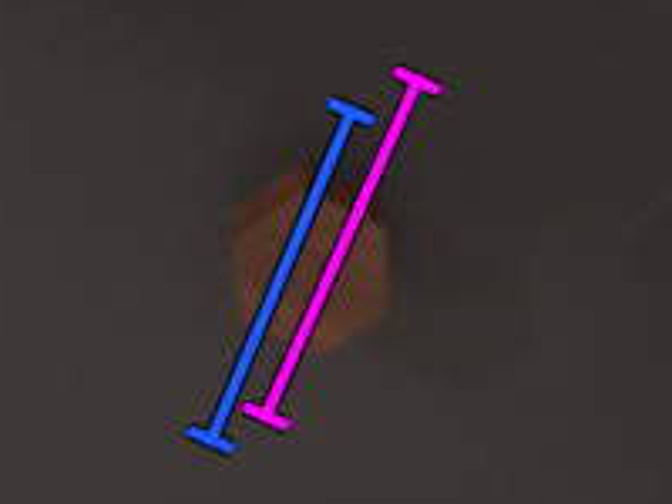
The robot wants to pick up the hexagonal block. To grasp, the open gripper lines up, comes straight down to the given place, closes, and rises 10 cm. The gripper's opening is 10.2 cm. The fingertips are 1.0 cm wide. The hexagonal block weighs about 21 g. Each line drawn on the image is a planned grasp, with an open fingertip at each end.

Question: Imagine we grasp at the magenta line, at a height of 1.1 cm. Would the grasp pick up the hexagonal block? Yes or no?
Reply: Yes
